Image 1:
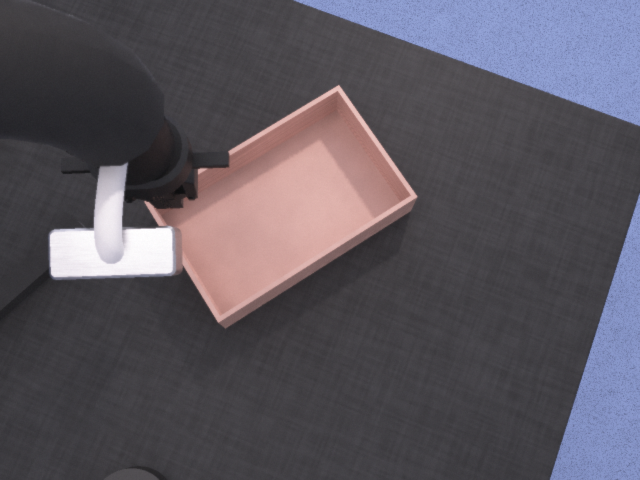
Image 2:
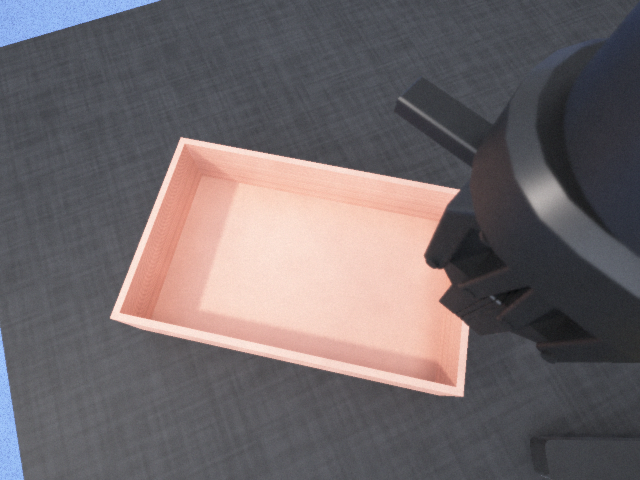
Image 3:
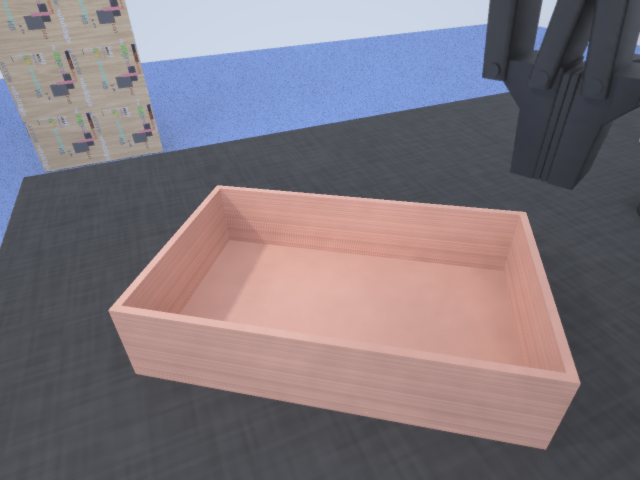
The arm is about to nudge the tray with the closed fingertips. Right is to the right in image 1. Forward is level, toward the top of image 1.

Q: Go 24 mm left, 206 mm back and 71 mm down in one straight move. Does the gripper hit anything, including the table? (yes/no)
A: no
